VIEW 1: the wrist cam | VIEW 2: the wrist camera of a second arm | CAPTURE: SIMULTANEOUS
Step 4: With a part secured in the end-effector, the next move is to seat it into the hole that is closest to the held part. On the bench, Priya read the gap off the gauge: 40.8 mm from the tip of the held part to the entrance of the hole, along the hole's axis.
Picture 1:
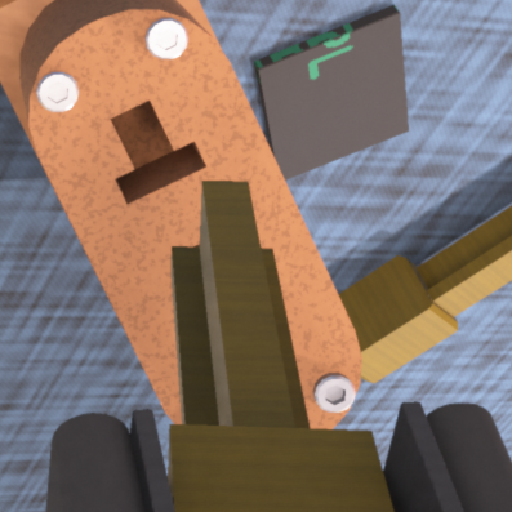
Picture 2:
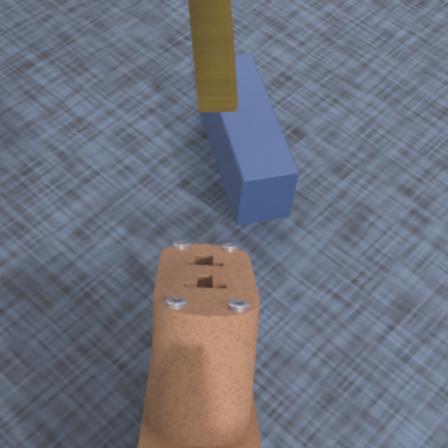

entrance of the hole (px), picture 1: (148, 147)
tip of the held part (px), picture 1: (222, 226)
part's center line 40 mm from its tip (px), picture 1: (254, 445)
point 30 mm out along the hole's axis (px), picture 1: (180, 210)
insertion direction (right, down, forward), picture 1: [0.05, -0.25, 0.97]
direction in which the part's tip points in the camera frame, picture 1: [0.13, -0.40, 0.91]
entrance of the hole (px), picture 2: (204, 259)
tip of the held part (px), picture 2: (223, 108)
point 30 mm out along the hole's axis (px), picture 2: (209, 149)
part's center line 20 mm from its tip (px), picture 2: (216, 24)
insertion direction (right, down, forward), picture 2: [-0.05, 0.93, 0.36]
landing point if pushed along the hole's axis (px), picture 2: (214, 260)
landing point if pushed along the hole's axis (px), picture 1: (171, 138)

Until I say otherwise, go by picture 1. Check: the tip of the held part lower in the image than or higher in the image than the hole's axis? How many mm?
higher, 1.2 mm

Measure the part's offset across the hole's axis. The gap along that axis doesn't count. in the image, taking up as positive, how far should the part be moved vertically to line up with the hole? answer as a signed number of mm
-1.2 mm

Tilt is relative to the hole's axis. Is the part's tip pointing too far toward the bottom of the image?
No

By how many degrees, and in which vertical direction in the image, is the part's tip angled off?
9° up

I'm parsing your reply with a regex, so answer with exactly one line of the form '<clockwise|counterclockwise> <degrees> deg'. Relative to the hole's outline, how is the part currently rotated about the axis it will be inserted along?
clockwise 26 deg

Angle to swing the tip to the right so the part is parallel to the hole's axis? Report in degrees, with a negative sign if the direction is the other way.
-5

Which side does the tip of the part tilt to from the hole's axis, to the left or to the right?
right
